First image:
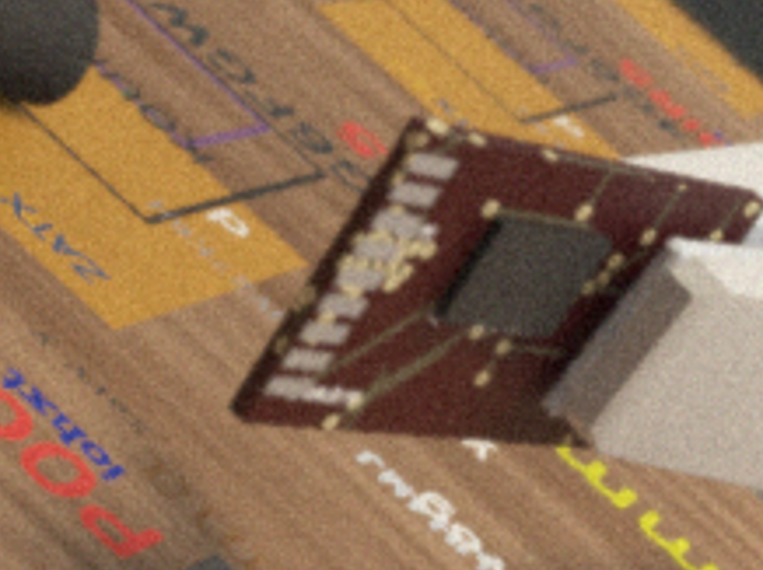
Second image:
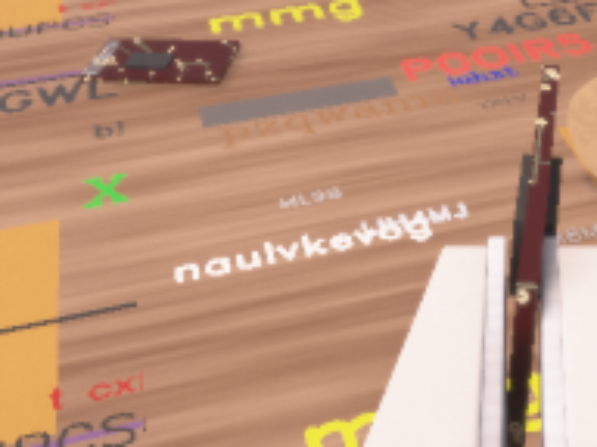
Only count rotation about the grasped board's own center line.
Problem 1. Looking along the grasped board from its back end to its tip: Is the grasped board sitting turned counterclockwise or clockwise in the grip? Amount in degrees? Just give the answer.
4 degrees clockwise
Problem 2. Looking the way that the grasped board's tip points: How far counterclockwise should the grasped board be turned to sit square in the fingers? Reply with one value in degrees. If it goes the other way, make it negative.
4
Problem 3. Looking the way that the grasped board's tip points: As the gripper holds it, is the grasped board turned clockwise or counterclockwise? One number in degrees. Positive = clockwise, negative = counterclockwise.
4
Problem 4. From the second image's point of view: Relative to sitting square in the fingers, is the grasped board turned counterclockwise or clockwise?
Clockwise
